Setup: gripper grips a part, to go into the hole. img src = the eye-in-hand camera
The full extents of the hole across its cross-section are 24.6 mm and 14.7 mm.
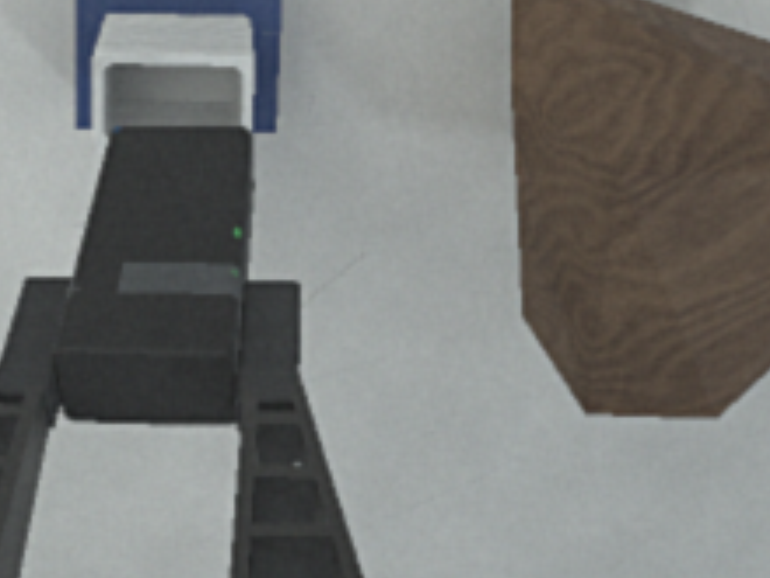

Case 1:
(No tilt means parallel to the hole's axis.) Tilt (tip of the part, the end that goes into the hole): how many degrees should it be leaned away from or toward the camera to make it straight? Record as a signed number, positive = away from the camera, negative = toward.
10°
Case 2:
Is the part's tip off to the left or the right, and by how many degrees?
The right, 3°
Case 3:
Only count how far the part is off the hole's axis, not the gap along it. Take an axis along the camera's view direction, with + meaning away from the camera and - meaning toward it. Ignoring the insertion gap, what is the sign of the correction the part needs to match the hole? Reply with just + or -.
-
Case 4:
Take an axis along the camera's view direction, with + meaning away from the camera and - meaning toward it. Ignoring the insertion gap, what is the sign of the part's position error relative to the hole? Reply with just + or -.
+
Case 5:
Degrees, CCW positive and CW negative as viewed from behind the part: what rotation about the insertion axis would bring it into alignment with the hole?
-3°
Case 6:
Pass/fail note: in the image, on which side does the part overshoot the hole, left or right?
Right
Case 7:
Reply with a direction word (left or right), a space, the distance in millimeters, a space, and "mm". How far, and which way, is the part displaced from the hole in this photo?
right 3 mm
